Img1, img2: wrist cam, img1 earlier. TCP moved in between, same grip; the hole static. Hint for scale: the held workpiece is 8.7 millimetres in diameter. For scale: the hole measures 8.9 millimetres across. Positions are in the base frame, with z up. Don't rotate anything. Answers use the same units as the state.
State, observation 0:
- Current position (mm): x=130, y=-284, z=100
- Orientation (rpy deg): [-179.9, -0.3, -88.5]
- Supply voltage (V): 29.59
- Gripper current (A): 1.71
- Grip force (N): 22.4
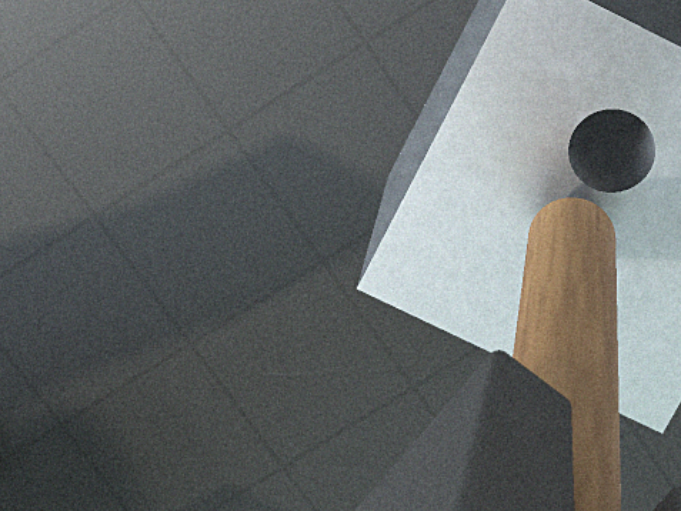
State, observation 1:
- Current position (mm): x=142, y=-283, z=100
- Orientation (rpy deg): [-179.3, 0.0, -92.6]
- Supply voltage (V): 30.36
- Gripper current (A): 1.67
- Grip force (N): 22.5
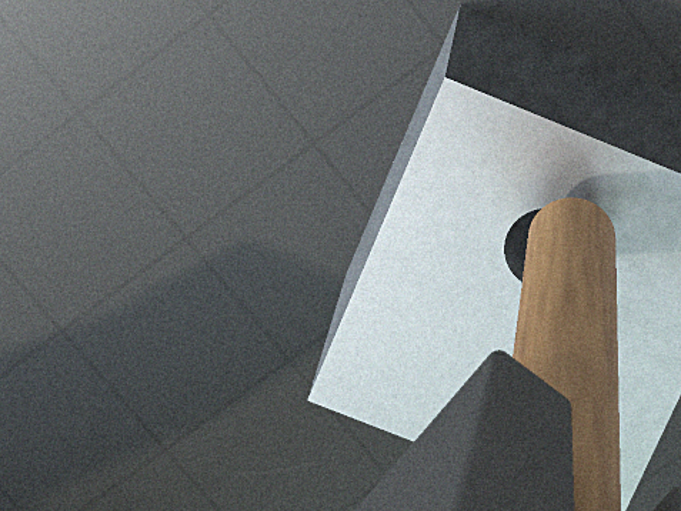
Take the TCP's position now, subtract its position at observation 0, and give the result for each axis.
x=12, y=1, z=0
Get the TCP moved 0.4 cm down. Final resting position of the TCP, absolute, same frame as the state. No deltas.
x=142, y=-283, z=96
